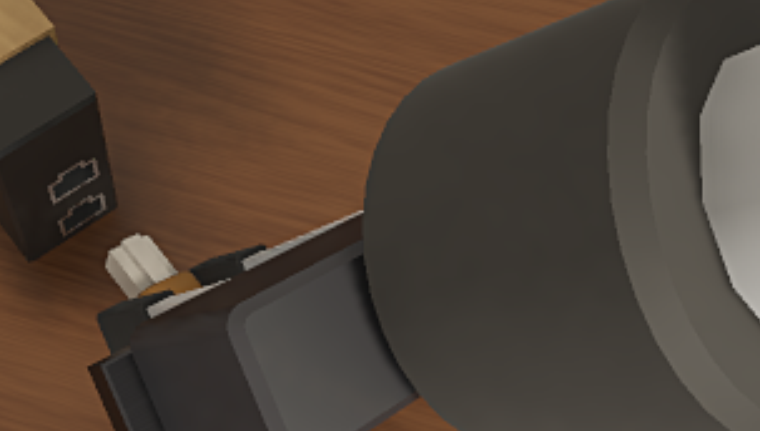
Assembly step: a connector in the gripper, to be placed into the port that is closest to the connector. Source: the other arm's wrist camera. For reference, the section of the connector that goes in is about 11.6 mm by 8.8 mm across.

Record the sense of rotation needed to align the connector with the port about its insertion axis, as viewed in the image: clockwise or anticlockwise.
anticlockwise
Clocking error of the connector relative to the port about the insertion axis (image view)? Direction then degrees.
CW 20 deg
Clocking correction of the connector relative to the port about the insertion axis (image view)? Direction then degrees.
CCW 20 deg
